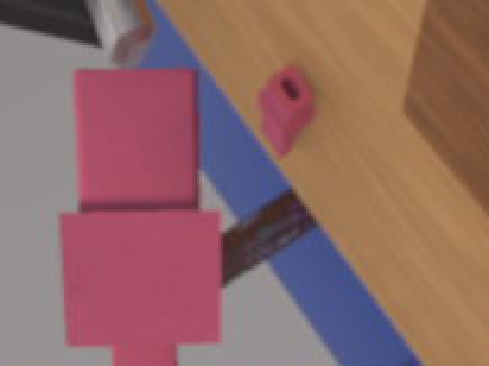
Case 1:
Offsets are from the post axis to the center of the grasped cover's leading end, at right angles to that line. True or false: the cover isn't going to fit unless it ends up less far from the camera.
True

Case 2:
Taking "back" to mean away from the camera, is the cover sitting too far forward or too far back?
too far back

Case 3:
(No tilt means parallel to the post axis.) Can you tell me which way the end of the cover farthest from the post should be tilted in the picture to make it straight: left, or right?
Right

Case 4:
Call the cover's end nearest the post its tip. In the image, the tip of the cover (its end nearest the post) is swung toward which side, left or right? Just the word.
right

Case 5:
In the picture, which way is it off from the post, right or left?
left

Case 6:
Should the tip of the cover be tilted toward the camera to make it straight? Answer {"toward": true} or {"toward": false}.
{"toward": true}
